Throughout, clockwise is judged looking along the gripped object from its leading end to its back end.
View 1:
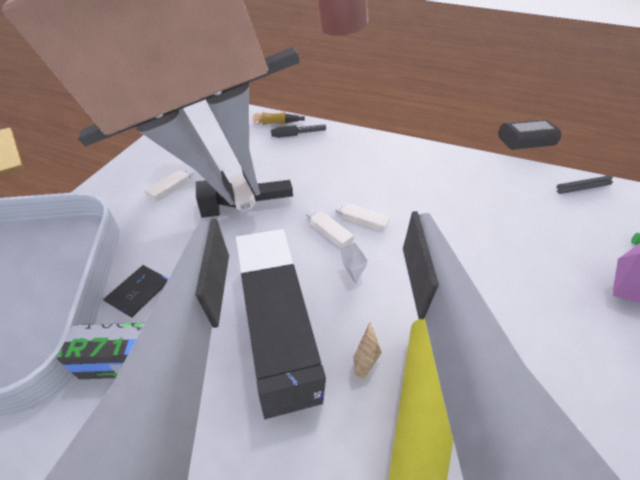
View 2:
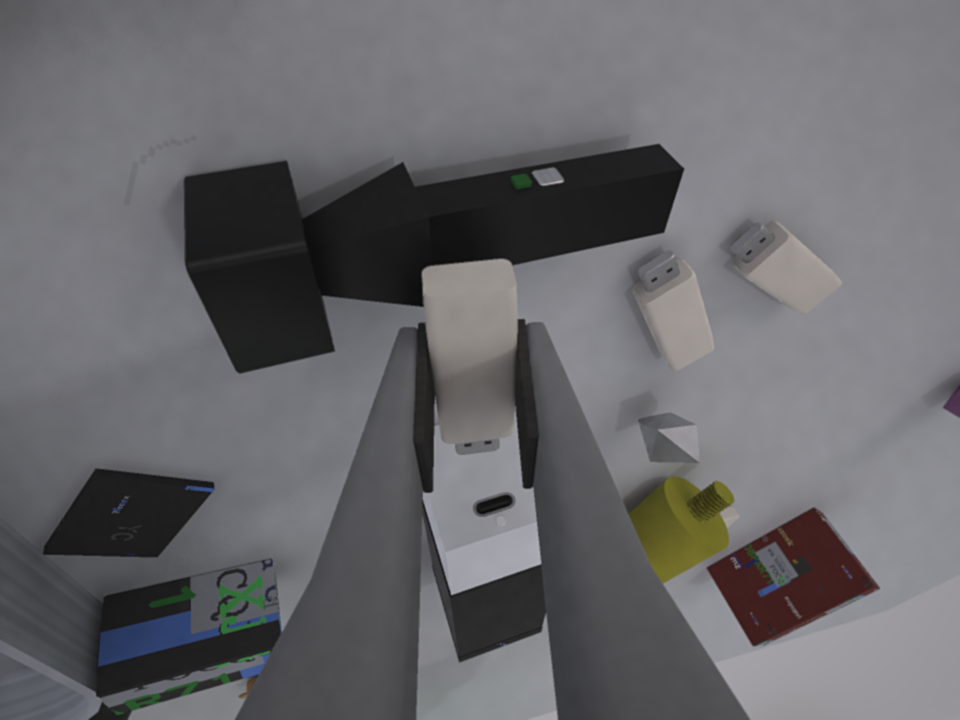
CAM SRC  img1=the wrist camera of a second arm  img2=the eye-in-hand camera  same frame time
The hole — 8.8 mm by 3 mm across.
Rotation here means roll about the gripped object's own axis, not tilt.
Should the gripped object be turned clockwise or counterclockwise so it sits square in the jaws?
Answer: Counterclockwise
